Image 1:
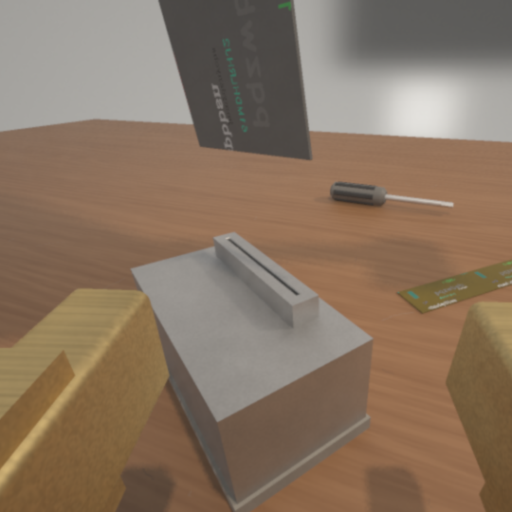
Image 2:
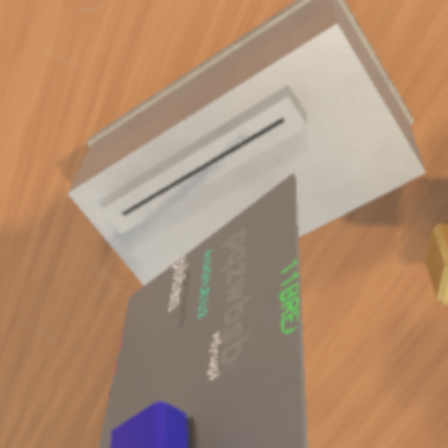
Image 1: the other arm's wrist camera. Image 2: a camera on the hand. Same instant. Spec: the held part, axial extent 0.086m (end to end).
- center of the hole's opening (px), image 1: (258, 262)
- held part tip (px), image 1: (247, 152)
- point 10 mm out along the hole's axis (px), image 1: (255, 237)
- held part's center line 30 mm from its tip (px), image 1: (220, 29)
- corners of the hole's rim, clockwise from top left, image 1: (227, 239), (230, 238), (298, 292), (294, 293)
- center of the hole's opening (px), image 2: (198, 170)
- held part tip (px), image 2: (206, 240)
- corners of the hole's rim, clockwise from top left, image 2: (124, 211), (279, 120), (281, 124), (126, 215)
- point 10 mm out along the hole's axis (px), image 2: (195, 186)
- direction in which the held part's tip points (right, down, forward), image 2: [0.13, -0.64, 0.76]
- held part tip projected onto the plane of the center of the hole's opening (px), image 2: (217, 166)
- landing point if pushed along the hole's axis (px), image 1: (260, 268)
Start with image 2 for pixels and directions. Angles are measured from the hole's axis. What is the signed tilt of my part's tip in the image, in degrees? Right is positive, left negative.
-2°
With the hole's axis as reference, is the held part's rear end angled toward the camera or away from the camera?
away
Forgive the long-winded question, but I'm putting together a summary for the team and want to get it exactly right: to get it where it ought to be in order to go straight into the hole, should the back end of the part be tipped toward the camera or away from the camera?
Toward
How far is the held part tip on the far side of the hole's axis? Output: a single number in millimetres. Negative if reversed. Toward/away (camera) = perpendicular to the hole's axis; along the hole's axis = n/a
-2.1
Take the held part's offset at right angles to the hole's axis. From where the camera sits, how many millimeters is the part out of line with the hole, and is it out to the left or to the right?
5.0 mm, to the right
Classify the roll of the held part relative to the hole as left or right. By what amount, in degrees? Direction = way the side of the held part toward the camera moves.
left, 10°
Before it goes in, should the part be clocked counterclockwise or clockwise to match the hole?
clockwise
